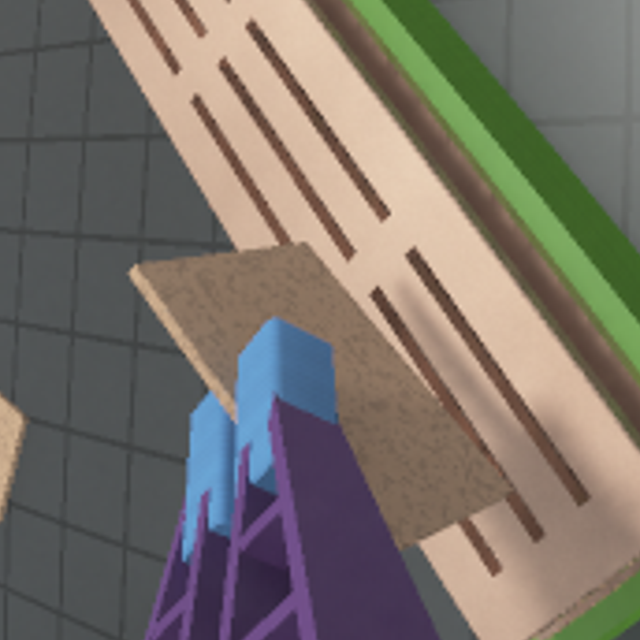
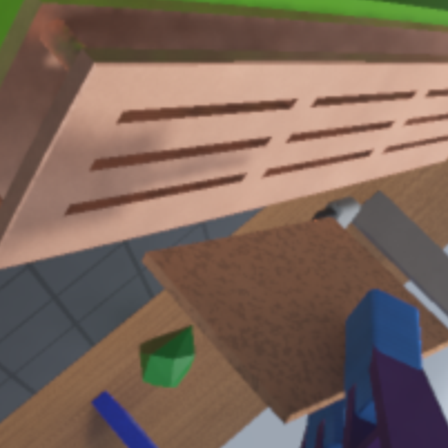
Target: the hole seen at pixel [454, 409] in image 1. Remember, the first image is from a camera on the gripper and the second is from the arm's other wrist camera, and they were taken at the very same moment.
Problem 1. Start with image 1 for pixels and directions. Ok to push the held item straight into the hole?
Not yet. Tilt the held item's rear end 7 degrees toward the top of the picture, pivoting on its leading end. Twist it 3 degrees clockwise, as seen from its rear end. Shift the held item 0.008 m toward the bottom of the picture and 0.003 m further from the camera. Then guide it straight in.
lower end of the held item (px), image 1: [402, 365]
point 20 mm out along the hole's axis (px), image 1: [384, 419]
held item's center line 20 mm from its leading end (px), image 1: [324, 388]
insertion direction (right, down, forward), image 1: [0.69, 0.13, 0.71]
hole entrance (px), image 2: [191, 151]
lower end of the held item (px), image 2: [247, 236]
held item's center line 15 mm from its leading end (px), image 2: [295, 287]
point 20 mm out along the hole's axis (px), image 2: [257, 222]
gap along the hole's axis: 0.018 m
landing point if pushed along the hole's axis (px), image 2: [191, 175]
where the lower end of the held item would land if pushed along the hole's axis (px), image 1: [463, 360]
